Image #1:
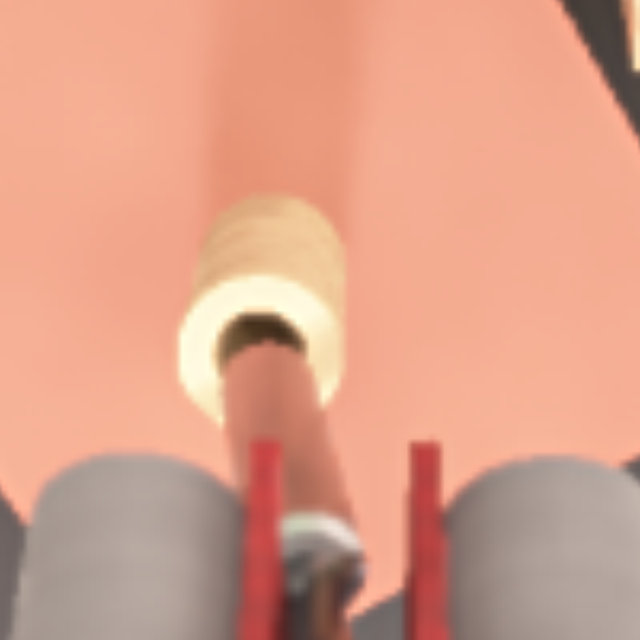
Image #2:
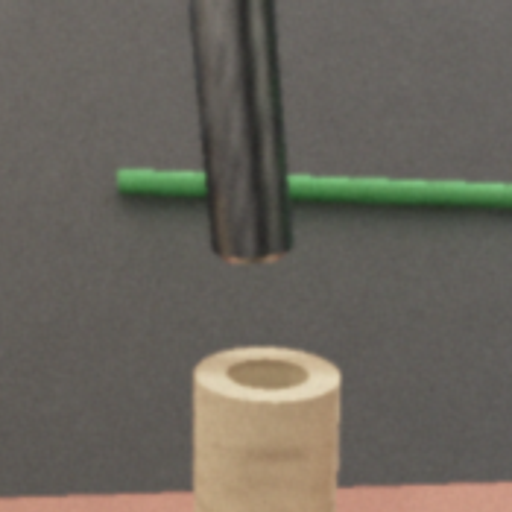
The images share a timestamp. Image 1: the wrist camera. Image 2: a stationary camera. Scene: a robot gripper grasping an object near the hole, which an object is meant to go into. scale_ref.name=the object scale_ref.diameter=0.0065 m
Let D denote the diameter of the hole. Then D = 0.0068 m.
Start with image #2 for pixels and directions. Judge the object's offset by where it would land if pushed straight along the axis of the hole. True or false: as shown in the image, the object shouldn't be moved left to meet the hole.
True
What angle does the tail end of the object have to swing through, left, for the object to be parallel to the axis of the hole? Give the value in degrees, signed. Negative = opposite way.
-5
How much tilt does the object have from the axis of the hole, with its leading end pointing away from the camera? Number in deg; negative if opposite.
-3
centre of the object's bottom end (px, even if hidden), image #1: (267, 387)
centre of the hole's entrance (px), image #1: (260, 356)
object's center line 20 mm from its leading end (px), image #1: (291, 498)
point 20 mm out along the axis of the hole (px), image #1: (248, 454)
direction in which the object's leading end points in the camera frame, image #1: [-0.10, -0.41, 0.91]
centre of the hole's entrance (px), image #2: (267, 374)
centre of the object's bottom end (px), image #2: (253, 254)
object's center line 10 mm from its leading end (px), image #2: (242, 129)
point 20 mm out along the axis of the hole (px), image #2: (271, 133)
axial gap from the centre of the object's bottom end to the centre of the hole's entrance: 10.4 mm
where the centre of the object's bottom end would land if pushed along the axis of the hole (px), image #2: (252, 377)
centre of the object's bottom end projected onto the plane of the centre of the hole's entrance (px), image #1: (272, 340)
